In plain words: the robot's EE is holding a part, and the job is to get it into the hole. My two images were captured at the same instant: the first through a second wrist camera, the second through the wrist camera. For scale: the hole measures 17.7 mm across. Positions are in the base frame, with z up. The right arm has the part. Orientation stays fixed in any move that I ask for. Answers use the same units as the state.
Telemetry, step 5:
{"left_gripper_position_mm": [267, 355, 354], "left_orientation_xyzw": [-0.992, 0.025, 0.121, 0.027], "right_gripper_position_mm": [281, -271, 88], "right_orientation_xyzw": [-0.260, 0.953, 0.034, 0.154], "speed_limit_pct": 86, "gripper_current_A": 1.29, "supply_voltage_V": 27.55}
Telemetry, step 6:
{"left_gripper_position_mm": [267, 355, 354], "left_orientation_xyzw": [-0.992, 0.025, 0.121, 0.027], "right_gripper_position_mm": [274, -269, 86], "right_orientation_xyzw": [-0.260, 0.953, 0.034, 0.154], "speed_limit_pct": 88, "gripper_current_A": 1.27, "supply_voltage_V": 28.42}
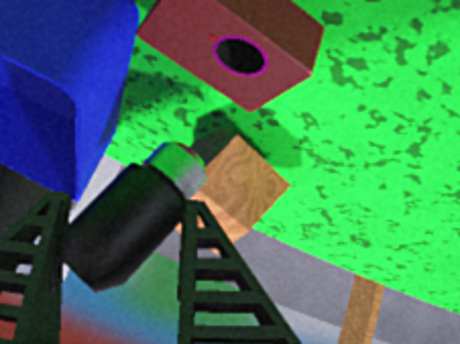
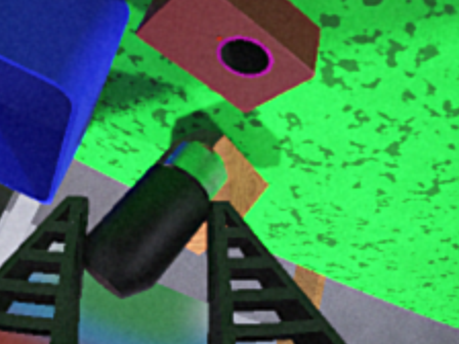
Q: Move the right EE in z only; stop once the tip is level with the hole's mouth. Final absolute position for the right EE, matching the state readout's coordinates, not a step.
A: [274, -269, 43]
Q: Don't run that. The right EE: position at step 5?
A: [281, -271, 88]
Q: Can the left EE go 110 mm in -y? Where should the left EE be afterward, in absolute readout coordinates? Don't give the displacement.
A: [267, 245, 354]
